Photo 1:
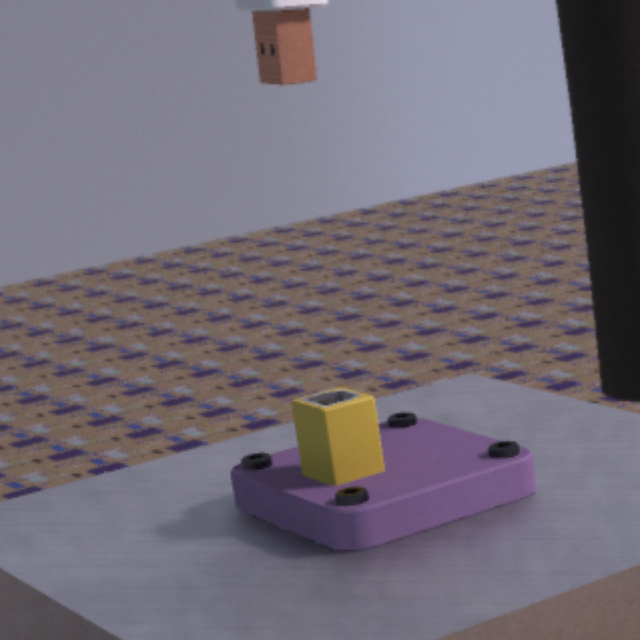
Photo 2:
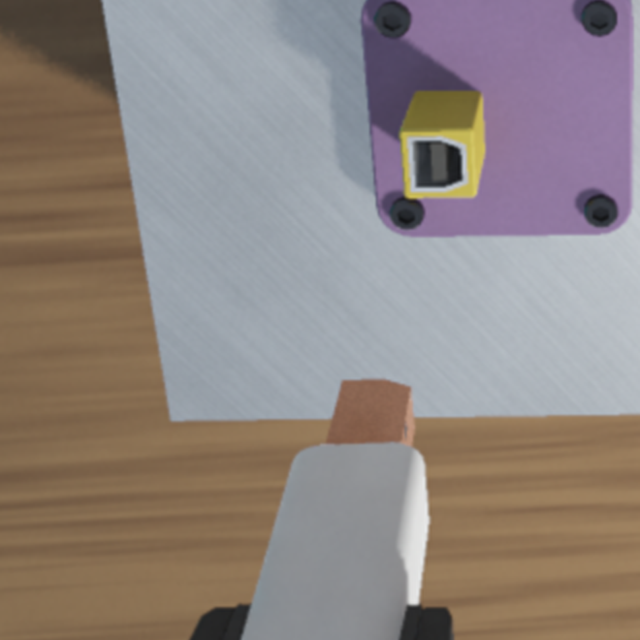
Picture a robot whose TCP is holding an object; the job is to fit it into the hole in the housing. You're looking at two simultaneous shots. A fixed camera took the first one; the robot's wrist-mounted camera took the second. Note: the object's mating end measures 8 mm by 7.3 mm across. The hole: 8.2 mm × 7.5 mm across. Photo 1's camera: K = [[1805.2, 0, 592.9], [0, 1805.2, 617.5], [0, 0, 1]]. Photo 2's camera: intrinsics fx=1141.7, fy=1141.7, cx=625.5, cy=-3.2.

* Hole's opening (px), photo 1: [332, 397]
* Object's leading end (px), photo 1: [290, 82]
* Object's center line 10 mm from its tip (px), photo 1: [283, 21]
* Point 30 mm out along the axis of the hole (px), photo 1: [307, 233]
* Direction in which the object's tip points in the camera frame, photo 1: [0.05, 0.93, 0.37]
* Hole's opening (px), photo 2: [438, 164]
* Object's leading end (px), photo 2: [379, 407]
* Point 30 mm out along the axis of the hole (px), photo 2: [407, 273]
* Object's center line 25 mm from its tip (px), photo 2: [339, 602]
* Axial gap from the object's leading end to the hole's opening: 56 mm
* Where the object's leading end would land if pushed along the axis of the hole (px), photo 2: [444, 165]
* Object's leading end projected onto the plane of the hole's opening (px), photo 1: [337, 396]

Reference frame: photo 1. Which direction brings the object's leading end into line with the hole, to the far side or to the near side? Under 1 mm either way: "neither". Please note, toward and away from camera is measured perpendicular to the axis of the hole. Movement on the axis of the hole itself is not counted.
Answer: neither

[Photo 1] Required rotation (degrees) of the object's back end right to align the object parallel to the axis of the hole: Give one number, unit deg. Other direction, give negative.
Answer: -3
